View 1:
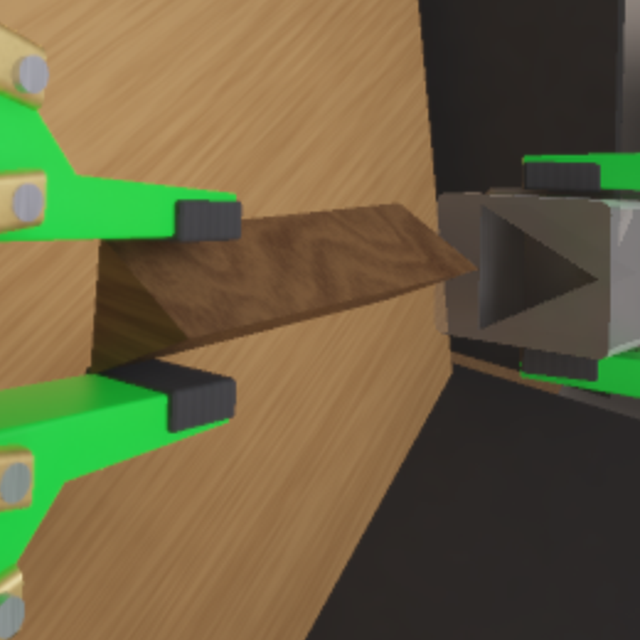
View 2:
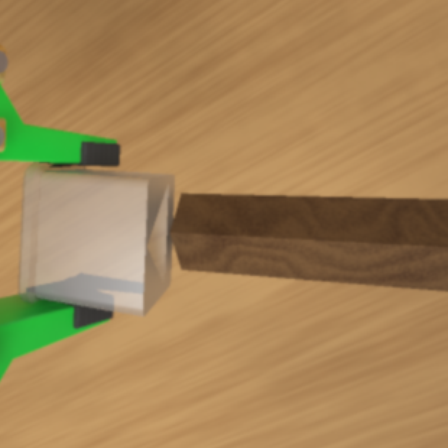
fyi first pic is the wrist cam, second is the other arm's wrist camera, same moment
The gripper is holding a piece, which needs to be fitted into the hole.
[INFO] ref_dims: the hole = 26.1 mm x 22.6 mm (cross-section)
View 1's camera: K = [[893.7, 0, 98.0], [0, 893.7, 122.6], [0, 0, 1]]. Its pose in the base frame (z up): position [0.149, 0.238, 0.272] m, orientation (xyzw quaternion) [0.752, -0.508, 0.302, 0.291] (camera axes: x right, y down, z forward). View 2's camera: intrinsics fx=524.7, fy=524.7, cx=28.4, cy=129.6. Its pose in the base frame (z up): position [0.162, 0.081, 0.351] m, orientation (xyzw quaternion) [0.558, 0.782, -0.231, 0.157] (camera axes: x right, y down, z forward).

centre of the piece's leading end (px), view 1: (421, 256)
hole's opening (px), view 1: (517, 270)
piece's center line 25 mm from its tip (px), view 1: (361, 268)
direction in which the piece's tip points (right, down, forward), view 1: [0.73, 0.01, 0.69]
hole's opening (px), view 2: (160, 237)
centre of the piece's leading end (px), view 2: (177, 231)
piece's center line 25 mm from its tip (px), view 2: (277, 236)
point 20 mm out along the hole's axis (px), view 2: (249, 247)
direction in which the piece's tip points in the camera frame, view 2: [-0.91, 0.03, 0.42]
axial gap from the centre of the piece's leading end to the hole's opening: 0.0008 m
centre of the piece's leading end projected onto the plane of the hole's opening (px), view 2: (174, 231)
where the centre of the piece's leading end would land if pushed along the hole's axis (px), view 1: (423, 256)

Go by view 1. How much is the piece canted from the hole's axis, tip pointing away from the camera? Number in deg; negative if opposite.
-1

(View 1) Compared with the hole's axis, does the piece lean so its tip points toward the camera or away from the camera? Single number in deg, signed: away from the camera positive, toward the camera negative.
-1

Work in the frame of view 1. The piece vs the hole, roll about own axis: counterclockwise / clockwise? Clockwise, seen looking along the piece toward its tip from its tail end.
clockwise

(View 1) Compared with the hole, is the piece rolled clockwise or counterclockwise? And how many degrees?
6° clockwise

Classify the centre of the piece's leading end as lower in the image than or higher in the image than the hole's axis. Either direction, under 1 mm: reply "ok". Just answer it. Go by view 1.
higher

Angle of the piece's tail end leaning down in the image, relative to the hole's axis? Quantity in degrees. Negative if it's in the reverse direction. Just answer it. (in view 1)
3

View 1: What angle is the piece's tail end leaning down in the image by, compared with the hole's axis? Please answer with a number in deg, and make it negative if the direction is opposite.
3

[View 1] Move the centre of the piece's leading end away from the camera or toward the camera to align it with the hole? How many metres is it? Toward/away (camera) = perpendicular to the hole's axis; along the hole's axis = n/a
0.0192 m toward

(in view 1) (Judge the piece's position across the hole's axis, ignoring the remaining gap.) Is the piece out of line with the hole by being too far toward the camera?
No

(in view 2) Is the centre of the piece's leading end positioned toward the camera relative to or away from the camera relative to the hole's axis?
away

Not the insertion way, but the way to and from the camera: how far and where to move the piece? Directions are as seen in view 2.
19.7 mm closer to the camera
